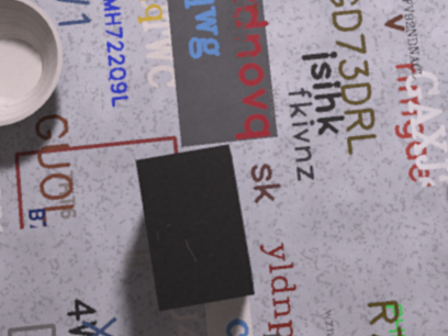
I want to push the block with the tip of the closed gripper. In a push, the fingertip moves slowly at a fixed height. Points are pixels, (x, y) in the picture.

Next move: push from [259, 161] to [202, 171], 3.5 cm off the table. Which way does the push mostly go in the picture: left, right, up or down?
left

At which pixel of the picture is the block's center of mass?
[200, 223]

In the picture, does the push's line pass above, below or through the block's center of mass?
Above it

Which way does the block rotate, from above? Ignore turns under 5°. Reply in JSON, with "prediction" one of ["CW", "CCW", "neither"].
{"prediction": "CCW"}
